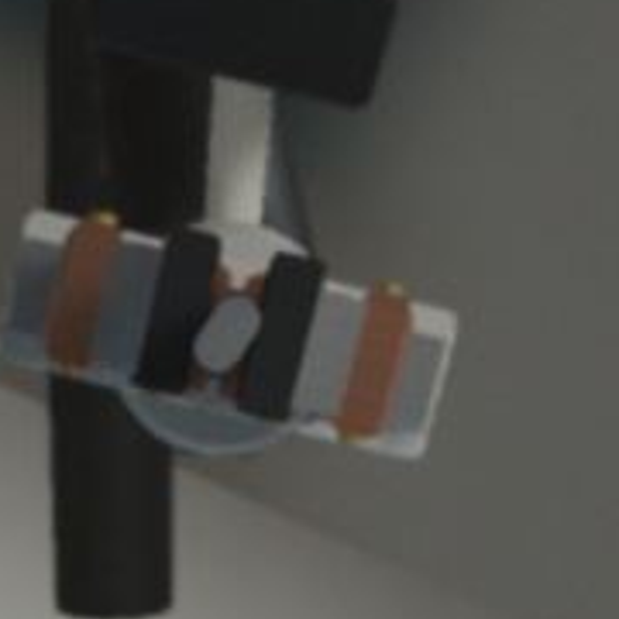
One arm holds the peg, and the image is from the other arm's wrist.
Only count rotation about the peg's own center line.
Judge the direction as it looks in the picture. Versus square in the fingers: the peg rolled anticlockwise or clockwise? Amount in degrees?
20° clockwise
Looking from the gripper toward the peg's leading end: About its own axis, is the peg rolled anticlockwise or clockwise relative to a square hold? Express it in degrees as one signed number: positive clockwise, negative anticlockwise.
-20
